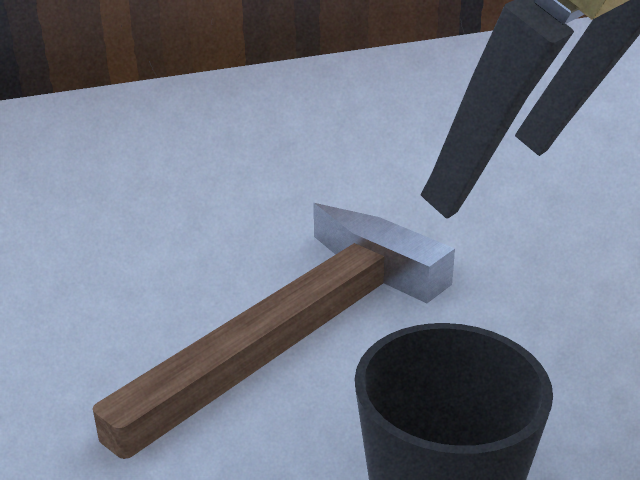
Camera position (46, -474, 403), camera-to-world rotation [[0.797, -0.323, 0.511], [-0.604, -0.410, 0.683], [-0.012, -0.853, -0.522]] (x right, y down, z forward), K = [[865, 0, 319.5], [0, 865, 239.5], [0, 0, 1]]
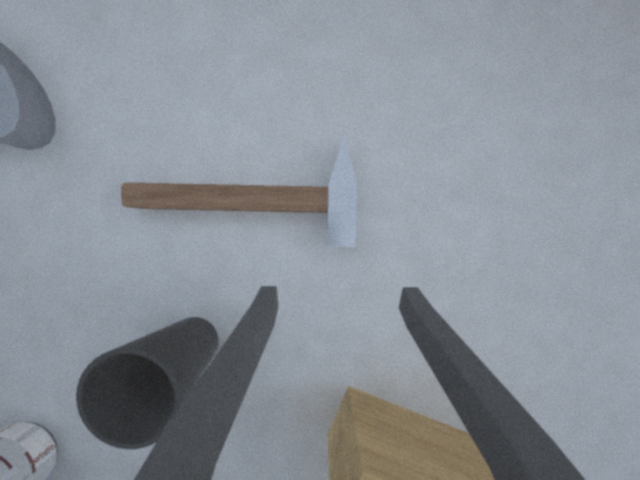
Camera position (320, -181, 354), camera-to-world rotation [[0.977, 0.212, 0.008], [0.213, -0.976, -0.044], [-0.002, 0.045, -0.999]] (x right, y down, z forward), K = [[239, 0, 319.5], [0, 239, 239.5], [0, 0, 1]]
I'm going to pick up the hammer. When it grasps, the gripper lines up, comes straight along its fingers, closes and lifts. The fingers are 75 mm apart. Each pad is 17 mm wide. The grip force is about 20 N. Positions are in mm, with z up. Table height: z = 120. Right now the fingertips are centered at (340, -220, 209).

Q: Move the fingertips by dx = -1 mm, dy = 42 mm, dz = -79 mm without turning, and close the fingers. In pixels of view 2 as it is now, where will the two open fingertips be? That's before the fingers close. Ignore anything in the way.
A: (300, 229) and (380, 230)

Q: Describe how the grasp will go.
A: It's held firmly, and lifts cleanly.
